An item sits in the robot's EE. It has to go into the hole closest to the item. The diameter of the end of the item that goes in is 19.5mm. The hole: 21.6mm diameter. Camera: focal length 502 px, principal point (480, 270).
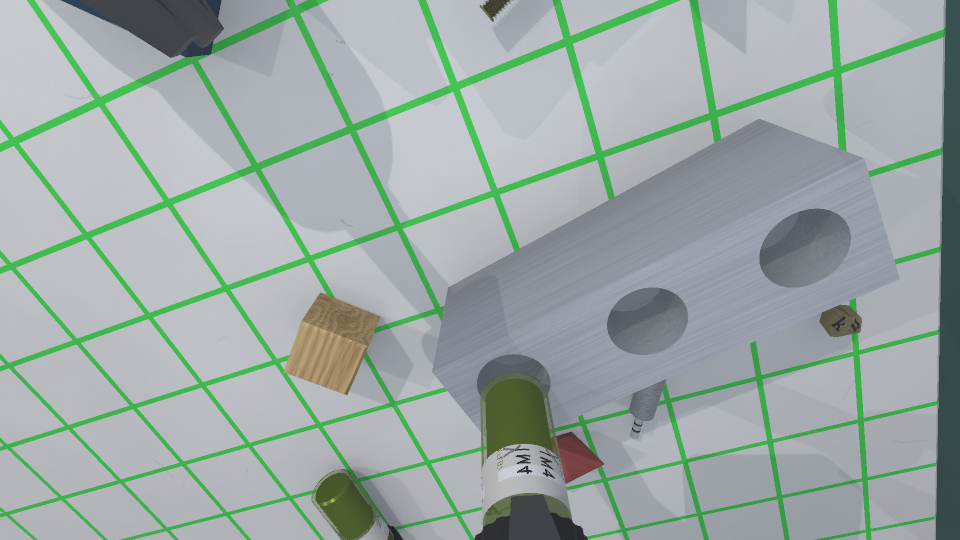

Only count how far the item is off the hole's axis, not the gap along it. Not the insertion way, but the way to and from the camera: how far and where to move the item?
1.5 mm closer to the camera
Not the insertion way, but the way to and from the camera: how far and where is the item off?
1.5 mm too far from the camera
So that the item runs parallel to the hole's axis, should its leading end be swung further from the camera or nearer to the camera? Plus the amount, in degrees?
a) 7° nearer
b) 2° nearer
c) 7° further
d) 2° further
d
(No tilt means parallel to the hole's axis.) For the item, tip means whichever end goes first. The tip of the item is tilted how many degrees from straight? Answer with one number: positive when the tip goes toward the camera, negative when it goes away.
+2°
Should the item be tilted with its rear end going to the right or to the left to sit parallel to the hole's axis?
Left
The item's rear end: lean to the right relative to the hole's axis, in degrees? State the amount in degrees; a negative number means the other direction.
3
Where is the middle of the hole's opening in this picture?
(513, 384)
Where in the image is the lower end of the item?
(513, 396)
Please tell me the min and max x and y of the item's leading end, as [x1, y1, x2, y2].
[483, 373, 544, 418]
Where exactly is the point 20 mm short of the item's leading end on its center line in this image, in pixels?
(519, 452)
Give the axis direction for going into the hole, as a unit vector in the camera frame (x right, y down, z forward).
[0.03, -0.44, 0.89]
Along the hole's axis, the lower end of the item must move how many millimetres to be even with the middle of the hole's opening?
3.6 mm
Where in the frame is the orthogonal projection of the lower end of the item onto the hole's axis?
(513, 392)
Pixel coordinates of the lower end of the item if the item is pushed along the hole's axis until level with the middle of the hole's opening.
(513, 388)
